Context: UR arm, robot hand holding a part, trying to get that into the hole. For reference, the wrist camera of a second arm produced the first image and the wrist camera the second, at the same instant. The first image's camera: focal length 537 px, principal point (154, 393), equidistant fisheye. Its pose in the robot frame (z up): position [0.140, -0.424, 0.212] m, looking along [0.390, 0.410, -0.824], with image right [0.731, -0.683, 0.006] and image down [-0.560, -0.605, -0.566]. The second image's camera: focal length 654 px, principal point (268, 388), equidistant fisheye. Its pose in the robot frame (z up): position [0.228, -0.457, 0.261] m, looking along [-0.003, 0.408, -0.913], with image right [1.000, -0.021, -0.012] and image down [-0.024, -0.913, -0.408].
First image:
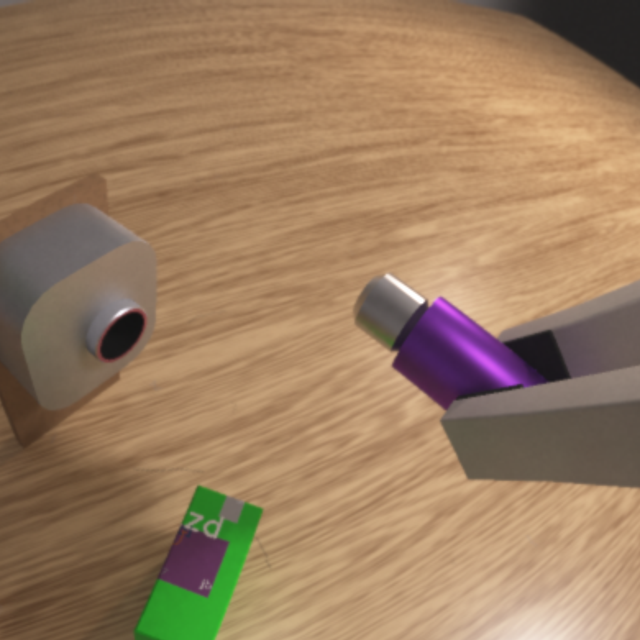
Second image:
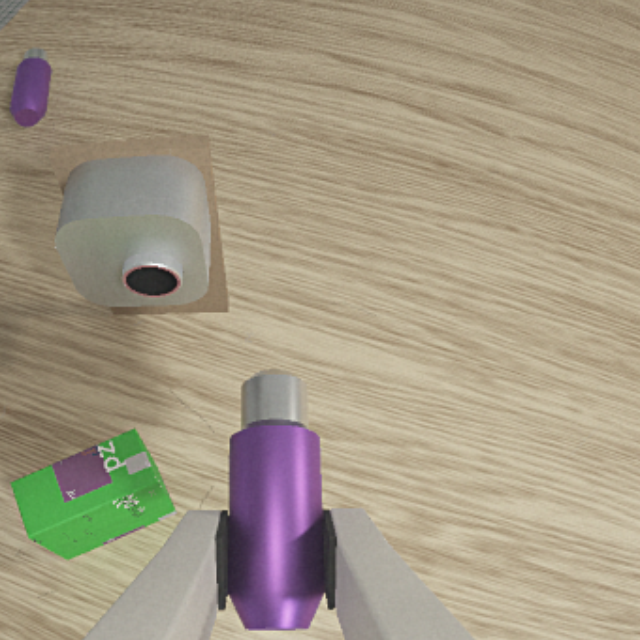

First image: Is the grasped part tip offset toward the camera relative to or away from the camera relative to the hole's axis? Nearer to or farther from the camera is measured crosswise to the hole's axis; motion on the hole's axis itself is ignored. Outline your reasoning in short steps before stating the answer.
The first image: tip at (366, 294), hole at (122, 336)
The second image: tip at (274, 378), hole at (151, 281)
Let g be the gap along the axis, d the offset away from the first image's camera, and s the offset downward in the first image
s ≈ -42.3 mm
In the first image it looks 33.4 mm out along the axis: 0.86 g + 0.51 d + 0.09 s = 33.4
In the second image it looks 27.6 mm across the axis (right is positive): 0.77 d - 0.63 s = 27.6
Solving: g = 42.5 mm, d = 1.2 mm
So: away
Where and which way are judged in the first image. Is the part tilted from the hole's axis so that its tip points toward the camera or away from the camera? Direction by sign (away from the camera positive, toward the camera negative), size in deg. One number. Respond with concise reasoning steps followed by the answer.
If it were straight, the part would be seen about 77° from end-on
It's seen about 77° from end-on
Its tail end leans 77 - 77 = 0°
So: 0
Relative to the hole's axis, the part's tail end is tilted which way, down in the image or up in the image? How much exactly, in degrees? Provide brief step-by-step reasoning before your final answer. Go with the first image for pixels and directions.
Tip at (366, 294)
30 mm back along its center line: (475, 378)
If it were straight, that would be at (476, 376)
The difference has a component of 1.7 px down in the image
At about 4.66 px/mm, that's 1.7 / 4.66 = 0.4 mm
Its tail end leans asin(0.4 / 30) = 1° that way, so its tip points up in the image
So: 1° down
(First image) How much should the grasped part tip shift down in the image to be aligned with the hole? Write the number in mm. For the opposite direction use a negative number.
42.3
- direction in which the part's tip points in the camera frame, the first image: [-0.67, -0.62, 0.41]
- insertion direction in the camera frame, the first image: [-0.68, -0.61, 0.41]
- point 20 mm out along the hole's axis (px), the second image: (146, 343)
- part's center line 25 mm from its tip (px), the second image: (275, 492)
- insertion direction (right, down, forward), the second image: [-0.02, -0.91, 0.41]
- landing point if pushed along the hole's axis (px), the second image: (270, 221)
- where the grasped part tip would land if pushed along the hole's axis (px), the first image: (222, 201)
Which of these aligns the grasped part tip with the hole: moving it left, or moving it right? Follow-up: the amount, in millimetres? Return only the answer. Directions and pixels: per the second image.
30.6 mm left
